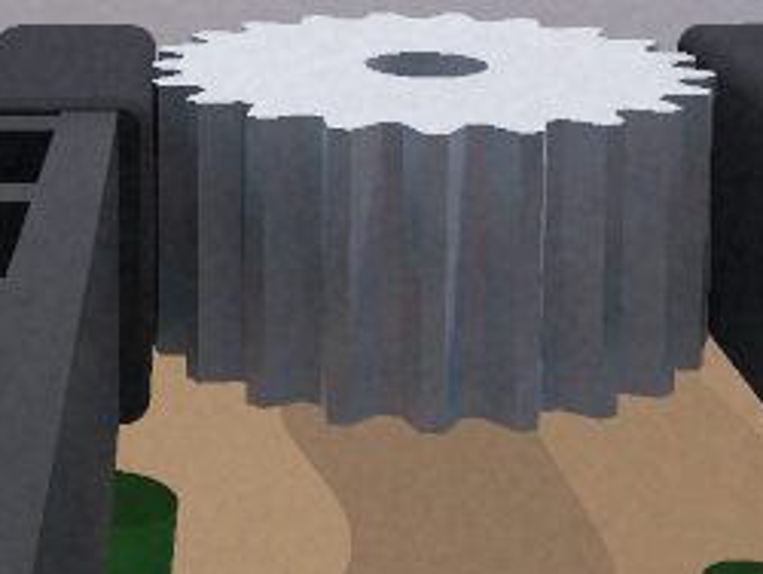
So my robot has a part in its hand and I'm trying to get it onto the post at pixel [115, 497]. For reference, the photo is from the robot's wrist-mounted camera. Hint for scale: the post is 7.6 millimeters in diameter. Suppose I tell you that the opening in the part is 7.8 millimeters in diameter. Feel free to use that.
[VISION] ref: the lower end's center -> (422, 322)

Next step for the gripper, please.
Tilt the part's top 5 degrees right, pivoting on its lower end. Shift the part 18 mm left and 10 mm towards the camera. Then slide it straight on.
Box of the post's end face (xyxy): [52, 470, 178, 527]
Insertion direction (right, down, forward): [-0.09, 0.99, 0.12]
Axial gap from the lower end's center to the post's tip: 10 mm
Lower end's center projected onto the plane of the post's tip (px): (407, 464)
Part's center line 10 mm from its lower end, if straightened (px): (439, 171)
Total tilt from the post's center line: 5 degrees
